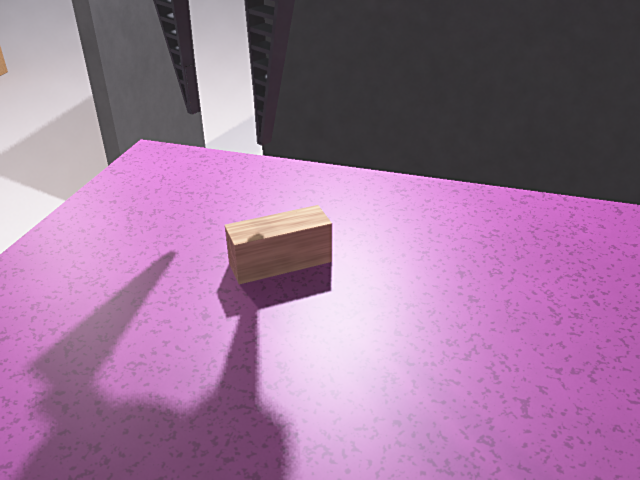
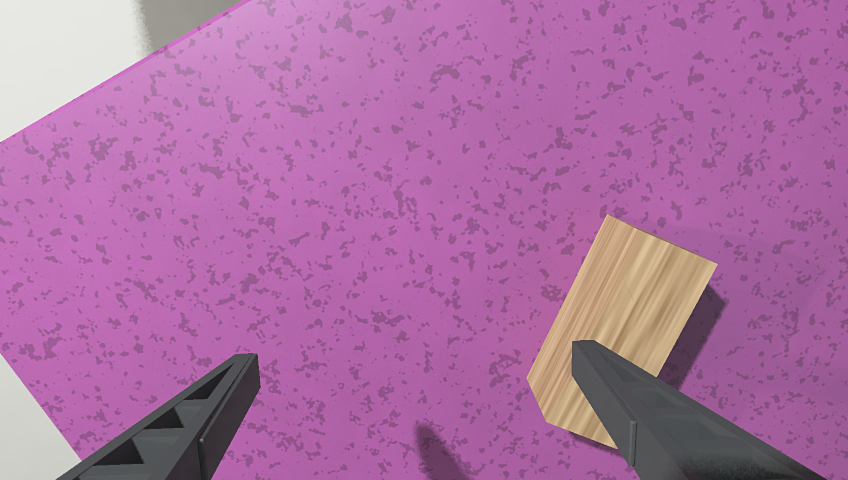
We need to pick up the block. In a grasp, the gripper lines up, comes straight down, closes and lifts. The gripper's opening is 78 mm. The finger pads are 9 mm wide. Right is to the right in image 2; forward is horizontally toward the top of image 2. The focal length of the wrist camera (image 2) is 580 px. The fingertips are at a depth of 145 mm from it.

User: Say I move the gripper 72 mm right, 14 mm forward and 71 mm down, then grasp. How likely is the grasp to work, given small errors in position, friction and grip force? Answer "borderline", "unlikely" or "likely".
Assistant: borderline
